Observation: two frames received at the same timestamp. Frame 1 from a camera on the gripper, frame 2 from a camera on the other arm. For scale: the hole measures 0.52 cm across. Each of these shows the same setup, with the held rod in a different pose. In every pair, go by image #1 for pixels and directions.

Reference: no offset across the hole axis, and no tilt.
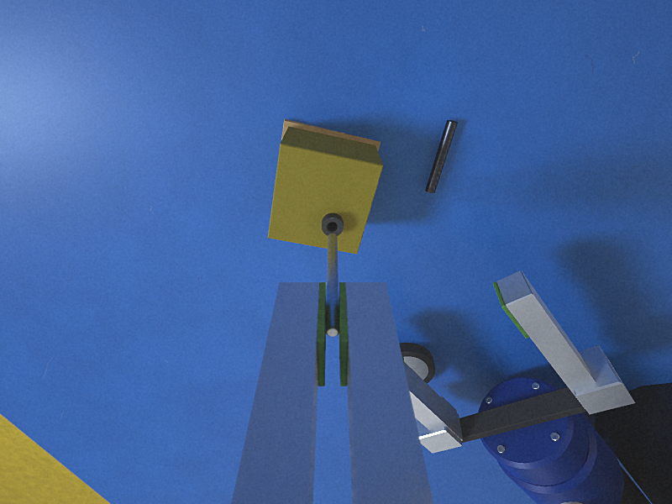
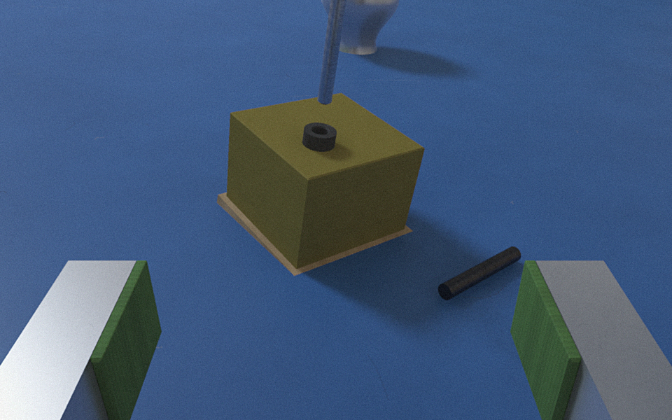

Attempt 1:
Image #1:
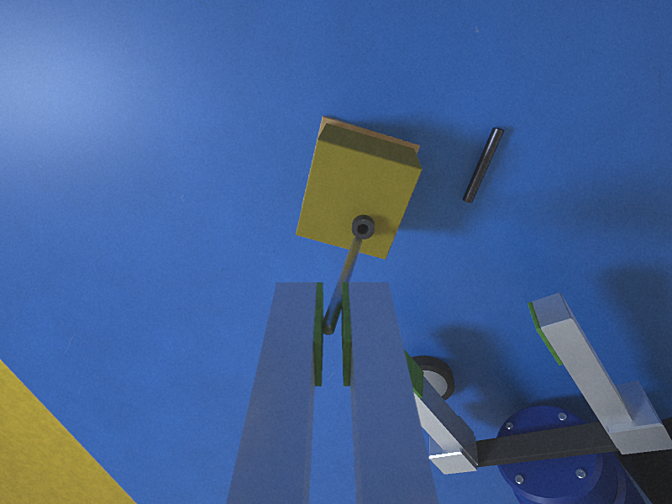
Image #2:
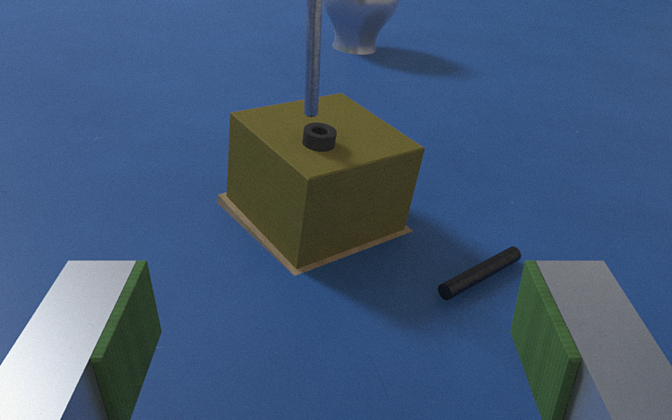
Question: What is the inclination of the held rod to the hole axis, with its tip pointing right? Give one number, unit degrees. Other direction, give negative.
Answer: 7

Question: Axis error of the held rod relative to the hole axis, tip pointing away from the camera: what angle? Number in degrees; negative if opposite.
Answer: 1
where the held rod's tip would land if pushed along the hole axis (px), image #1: (358, 235)
